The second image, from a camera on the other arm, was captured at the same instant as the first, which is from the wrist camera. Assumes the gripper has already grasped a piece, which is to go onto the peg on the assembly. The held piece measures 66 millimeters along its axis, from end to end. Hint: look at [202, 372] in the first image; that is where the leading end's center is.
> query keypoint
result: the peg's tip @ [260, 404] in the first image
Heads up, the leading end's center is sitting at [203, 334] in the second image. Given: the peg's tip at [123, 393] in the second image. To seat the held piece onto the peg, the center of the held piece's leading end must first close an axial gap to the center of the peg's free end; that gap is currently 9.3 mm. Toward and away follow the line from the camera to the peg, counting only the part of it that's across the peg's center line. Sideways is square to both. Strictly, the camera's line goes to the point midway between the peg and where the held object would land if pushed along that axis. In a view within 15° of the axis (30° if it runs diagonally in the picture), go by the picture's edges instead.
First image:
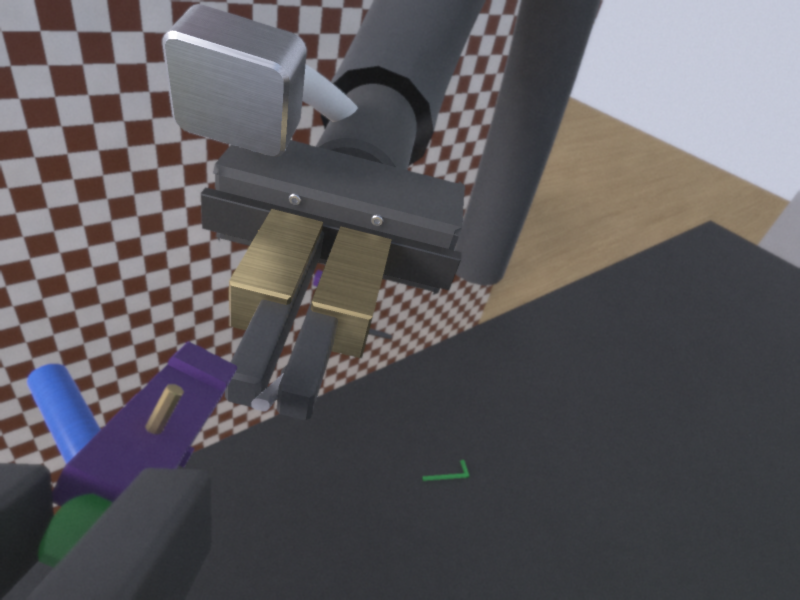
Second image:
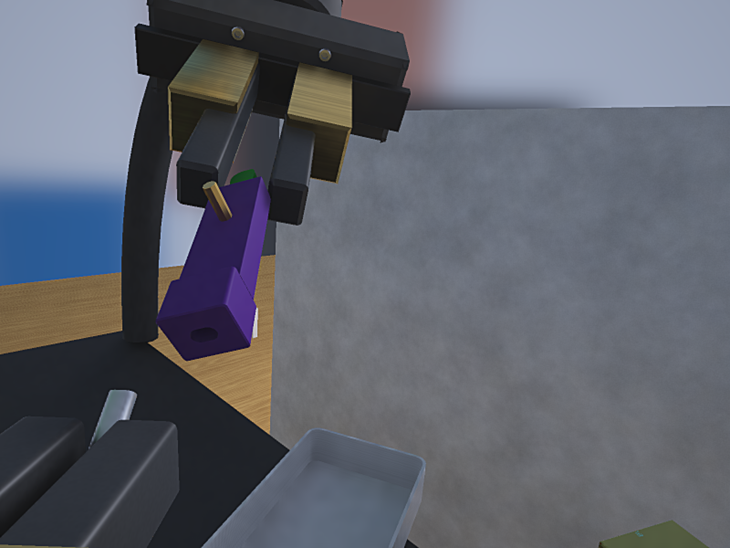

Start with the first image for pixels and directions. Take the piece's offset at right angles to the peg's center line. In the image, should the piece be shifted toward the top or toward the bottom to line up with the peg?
Toward the bottom

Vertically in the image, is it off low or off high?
High

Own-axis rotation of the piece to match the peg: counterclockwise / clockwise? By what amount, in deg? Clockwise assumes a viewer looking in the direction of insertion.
16 deg counterclockwise

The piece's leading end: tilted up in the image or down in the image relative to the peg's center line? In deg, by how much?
14 deg up

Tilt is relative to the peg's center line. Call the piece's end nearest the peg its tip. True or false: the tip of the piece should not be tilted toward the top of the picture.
True

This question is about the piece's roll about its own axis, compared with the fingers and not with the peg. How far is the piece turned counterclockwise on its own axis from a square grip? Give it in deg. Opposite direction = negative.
-28

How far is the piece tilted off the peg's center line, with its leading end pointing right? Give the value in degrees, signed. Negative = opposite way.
-1

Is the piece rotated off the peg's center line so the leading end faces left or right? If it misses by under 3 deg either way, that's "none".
none

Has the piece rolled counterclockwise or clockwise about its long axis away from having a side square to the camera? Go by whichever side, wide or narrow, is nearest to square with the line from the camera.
Counterclockwise
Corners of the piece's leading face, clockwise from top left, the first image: [187, 339], [238, 366], [217, 404], [166, 379]
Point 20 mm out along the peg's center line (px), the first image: [242, 422]
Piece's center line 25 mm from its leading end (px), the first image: [166, 418]
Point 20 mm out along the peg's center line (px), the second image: [153, 306]
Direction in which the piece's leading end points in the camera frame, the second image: [0.05, 0.63, -0.77]
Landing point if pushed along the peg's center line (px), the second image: [192, 380]
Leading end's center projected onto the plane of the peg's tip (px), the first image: [214, 367]

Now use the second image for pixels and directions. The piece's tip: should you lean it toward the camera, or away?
away

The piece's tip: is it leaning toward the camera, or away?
toward

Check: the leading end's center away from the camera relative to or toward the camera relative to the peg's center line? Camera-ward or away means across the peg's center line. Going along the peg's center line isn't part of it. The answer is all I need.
Toward

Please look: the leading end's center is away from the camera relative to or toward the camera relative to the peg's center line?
Toward
